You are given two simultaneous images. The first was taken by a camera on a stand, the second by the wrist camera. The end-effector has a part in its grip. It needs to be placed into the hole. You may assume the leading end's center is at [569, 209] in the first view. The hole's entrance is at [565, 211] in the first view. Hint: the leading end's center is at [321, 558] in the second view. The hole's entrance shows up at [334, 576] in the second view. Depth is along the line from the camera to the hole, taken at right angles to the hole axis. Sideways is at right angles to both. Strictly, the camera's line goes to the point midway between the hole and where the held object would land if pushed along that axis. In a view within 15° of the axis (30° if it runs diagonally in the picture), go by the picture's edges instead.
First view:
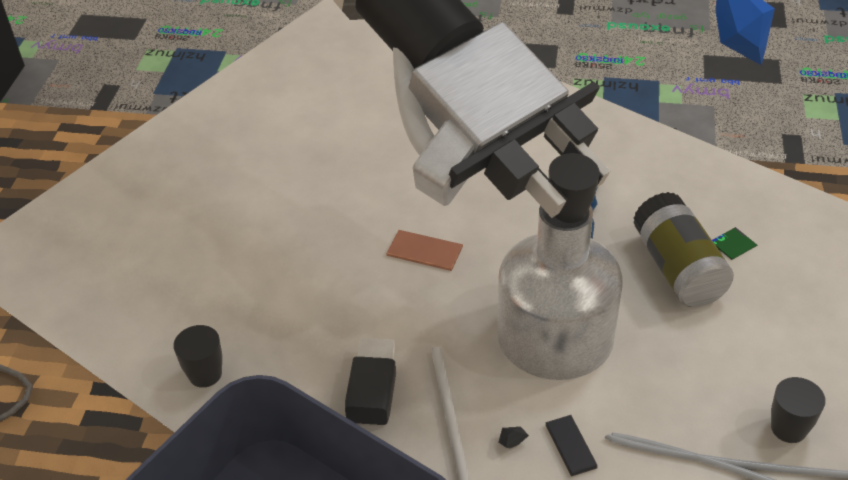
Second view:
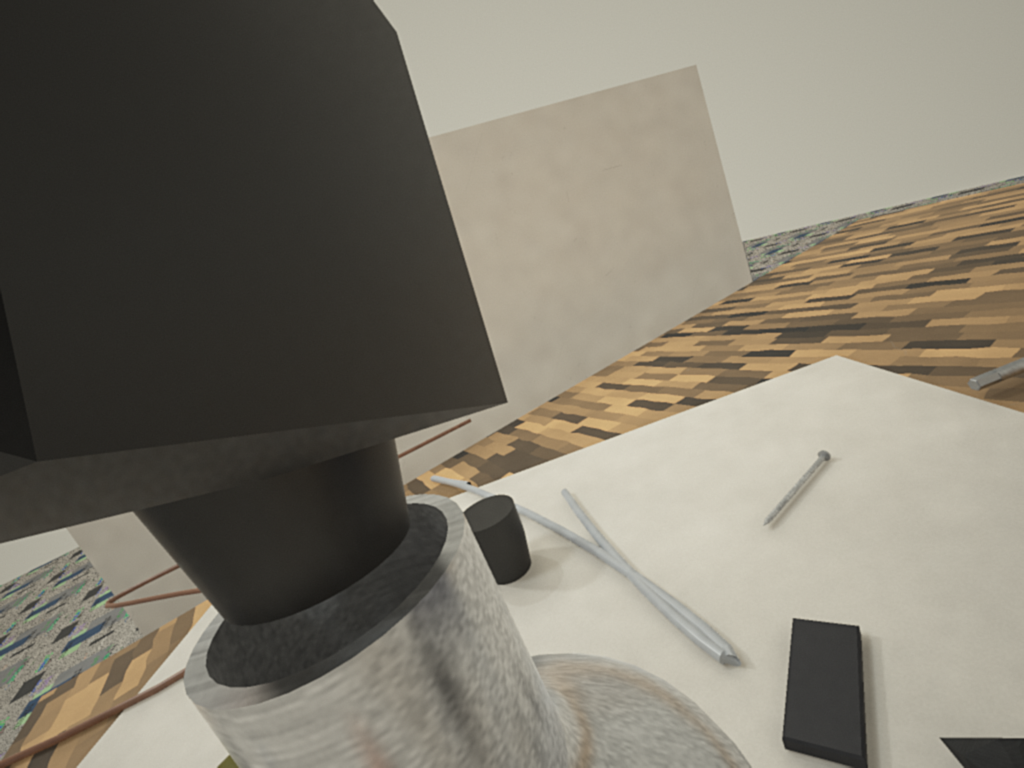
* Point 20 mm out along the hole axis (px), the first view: [568, 186]
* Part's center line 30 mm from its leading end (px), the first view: [573, 174]
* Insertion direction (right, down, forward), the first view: [0.03, 0.70, 0.71]
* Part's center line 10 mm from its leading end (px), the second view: [287, 479]
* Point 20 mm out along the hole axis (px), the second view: [246, 420]
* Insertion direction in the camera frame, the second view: [0.37, 0.90, 0.25]
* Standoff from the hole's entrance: 2.0 mm
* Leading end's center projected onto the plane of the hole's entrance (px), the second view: [329, 572]
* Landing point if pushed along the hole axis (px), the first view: [569, 211]
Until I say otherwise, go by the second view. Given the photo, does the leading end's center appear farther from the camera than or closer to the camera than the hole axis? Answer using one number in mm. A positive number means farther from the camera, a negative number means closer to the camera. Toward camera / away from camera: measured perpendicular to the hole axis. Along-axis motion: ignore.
1.8
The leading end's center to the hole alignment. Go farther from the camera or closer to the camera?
Closer
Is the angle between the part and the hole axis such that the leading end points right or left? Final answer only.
Left
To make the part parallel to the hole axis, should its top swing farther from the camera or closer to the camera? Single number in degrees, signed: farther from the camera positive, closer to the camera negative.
-1
